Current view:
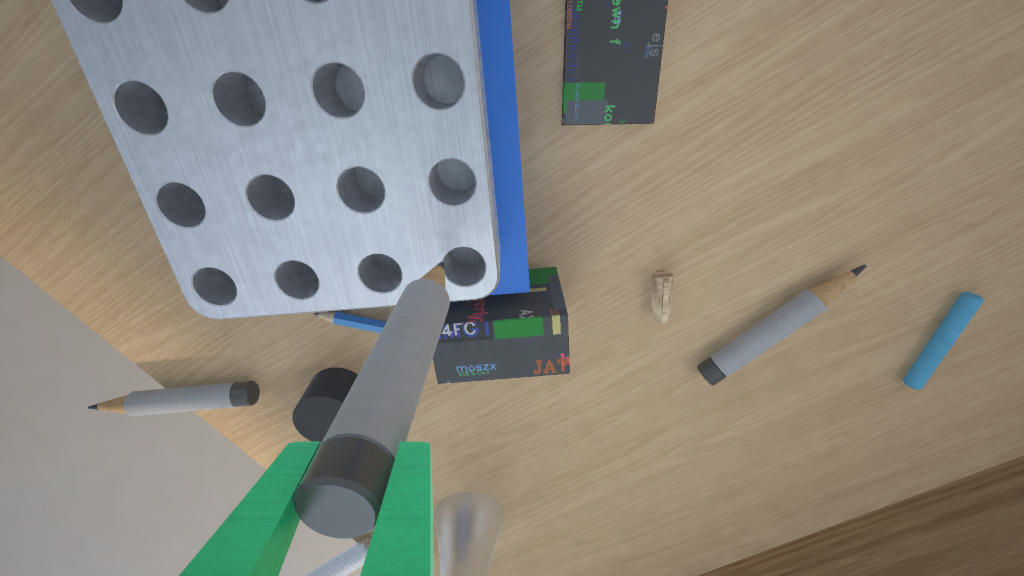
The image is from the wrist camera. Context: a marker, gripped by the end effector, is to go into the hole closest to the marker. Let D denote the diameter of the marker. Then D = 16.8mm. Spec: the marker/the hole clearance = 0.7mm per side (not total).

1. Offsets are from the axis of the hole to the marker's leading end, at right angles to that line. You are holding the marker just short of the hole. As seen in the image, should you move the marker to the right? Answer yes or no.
Yes
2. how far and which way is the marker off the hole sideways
9.5 mm left
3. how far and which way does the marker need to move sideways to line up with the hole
9.5 mm right
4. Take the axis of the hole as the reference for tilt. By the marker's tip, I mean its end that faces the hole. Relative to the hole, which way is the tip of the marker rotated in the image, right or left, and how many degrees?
Right, 3 degrees
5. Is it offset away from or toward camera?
Toward
